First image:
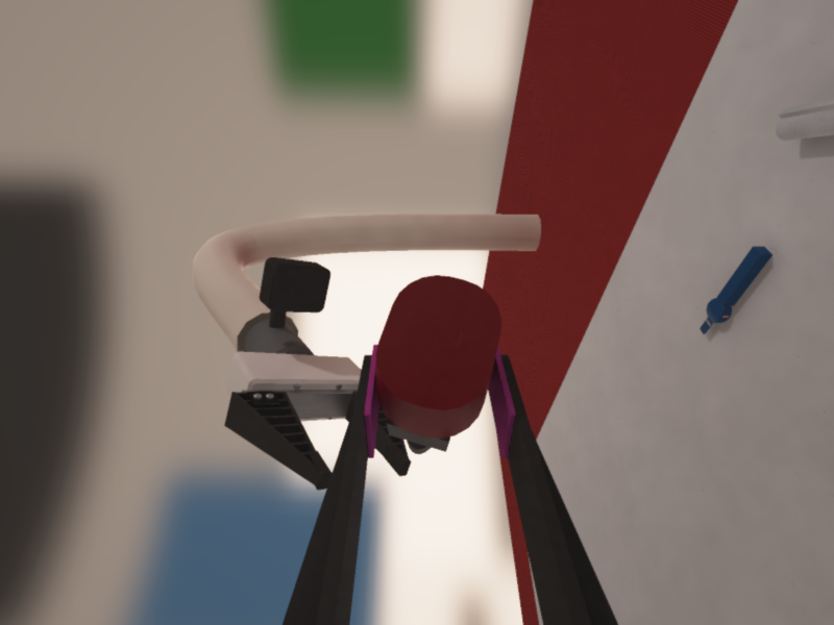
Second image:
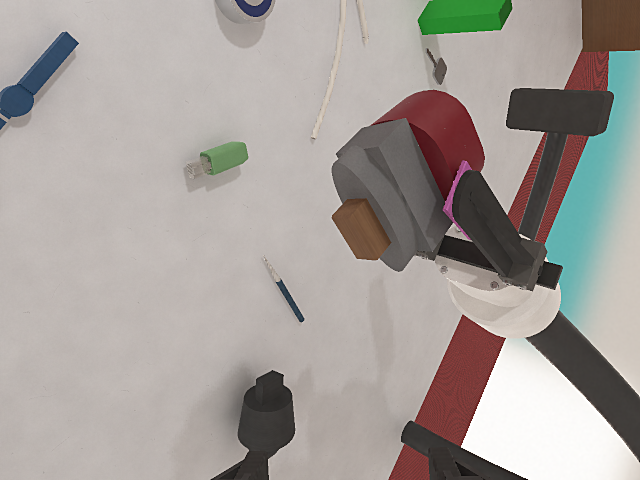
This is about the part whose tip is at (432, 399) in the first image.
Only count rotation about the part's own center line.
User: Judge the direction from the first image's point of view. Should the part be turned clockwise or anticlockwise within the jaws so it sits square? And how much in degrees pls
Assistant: anticlockwise, 16.4°
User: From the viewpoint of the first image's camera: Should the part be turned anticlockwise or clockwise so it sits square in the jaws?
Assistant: anticlockwise
